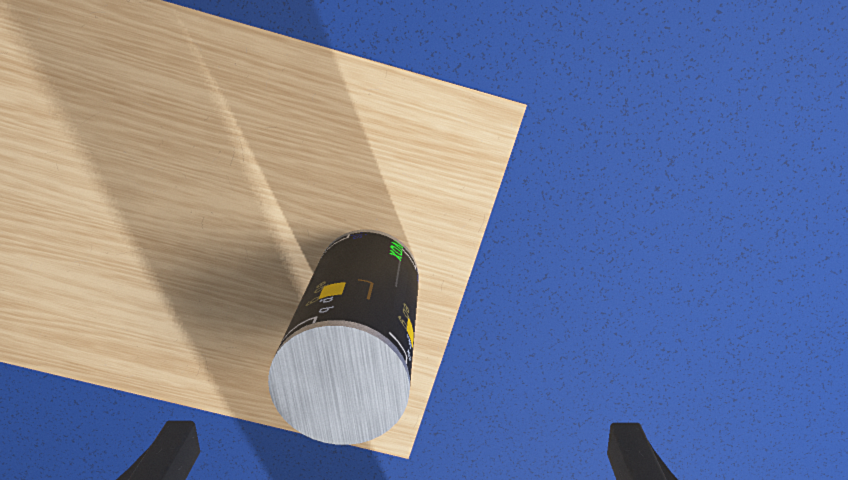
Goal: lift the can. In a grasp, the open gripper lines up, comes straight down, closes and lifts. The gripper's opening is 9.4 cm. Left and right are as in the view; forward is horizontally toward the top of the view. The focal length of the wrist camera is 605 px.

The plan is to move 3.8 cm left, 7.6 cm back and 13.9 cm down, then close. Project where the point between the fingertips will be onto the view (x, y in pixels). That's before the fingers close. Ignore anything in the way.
(343, 370)

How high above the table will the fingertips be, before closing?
10.6 cm

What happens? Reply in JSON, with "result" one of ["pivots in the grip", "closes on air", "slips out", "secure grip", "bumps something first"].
{"result": "secure grip"}

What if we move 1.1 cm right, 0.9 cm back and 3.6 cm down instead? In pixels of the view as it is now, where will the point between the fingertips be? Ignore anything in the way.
(445, 379)

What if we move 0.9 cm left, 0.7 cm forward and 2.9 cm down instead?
(375, 342)
